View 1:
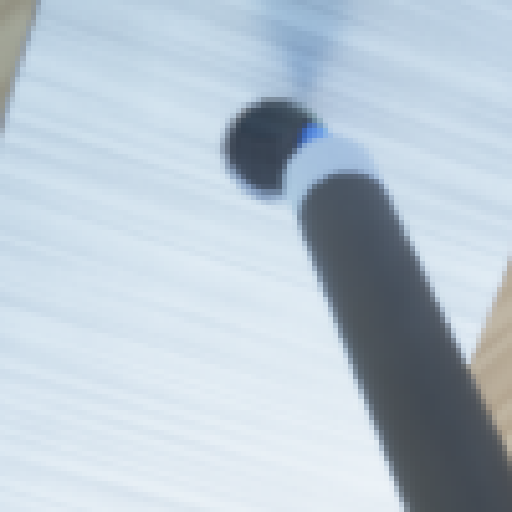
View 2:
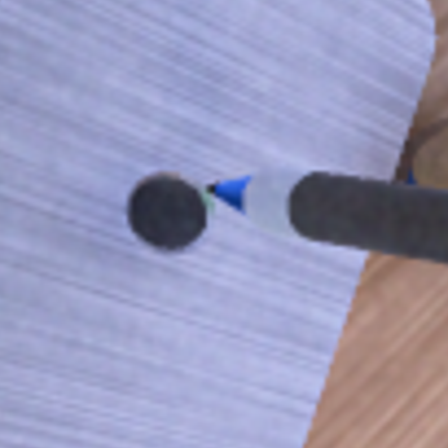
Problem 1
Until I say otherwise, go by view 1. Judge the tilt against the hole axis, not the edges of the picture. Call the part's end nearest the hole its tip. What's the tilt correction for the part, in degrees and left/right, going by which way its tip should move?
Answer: 4° right

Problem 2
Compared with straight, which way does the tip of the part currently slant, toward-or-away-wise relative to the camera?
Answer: Toward the camera

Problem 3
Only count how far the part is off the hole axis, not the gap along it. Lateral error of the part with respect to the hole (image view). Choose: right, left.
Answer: Right

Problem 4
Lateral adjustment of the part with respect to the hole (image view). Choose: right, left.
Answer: Left

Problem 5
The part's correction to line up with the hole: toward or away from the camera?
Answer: Away

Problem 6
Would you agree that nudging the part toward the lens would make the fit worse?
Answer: Yes

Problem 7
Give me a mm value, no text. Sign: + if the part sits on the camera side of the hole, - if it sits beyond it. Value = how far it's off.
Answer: 3
